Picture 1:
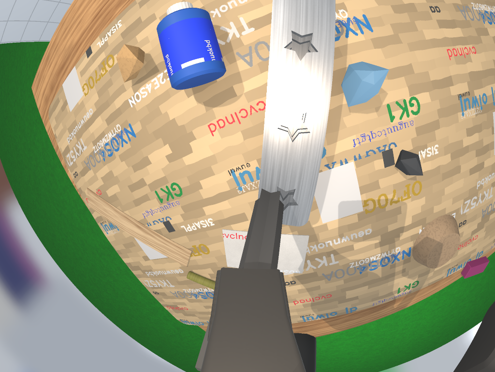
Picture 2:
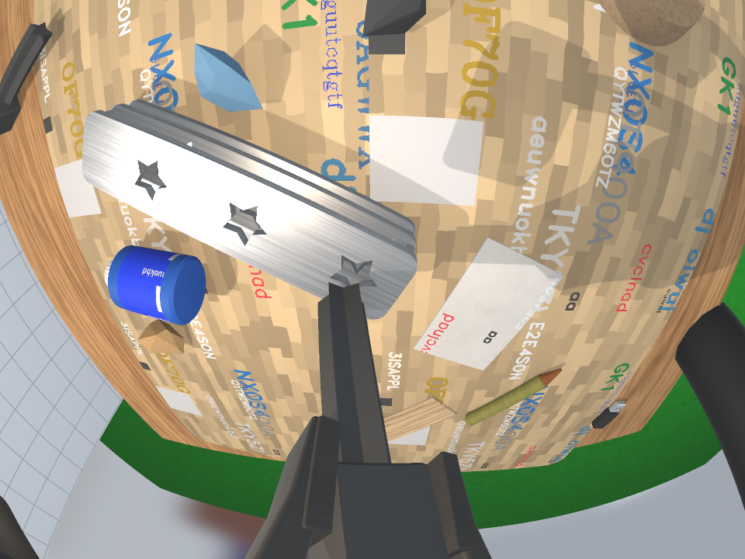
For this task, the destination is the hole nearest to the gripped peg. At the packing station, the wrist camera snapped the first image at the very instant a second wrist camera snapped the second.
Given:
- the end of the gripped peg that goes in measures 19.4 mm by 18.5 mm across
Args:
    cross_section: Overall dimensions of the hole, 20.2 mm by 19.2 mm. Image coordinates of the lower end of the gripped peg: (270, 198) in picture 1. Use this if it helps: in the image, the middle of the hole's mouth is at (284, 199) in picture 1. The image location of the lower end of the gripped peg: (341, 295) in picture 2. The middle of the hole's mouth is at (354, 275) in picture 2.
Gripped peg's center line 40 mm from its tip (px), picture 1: (261, 247)
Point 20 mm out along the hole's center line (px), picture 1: (283, 214)
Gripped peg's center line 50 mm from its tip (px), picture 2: (353, 404)
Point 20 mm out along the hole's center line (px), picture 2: (347, 306)
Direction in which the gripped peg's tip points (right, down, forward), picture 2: [-0.14, -0.65, 0.75]
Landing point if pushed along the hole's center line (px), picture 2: (342, 291)
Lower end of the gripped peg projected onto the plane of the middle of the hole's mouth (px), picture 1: (270, 195)
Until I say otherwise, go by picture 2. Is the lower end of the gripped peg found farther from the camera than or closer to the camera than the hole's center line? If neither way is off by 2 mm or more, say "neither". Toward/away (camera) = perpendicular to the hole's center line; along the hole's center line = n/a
Farther
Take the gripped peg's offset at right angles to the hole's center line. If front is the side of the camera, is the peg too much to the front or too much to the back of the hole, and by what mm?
Too much to the back, 9.2 mm.
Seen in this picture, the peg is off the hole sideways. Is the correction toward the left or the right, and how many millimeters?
Toward the right, 3.1 mm
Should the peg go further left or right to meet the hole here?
right
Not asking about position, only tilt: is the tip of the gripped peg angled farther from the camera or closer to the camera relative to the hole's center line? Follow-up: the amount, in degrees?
Closer, 3°
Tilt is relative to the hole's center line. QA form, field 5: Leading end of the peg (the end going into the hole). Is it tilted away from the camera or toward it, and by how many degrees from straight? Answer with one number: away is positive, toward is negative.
-3°
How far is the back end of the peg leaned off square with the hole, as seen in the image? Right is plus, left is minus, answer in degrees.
14°
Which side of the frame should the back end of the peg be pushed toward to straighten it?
Left
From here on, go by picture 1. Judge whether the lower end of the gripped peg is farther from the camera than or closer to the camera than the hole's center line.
Closer
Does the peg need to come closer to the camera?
No.
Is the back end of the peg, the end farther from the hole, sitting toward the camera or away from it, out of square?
Away from it
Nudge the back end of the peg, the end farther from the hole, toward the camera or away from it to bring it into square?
Toward the camera
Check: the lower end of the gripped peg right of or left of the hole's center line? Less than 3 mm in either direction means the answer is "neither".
Left
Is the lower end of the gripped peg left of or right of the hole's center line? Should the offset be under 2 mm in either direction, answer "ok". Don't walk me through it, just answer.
Left
